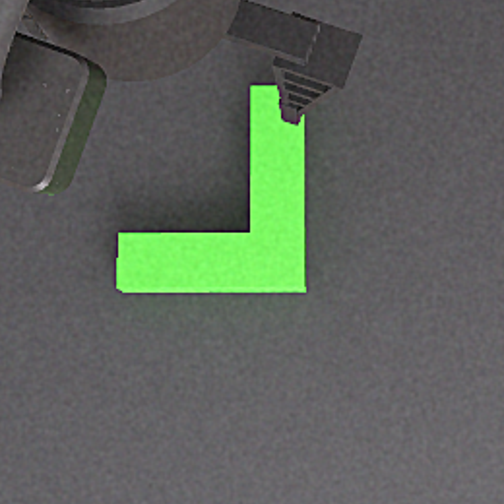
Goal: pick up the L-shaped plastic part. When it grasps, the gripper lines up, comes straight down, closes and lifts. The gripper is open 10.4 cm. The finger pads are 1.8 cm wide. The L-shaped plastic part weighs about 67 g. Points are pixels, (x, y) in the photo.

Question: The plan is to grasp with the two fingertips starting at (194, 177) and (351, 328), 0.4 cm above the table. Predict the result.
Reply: It's held firmly, and lifts cleanly.
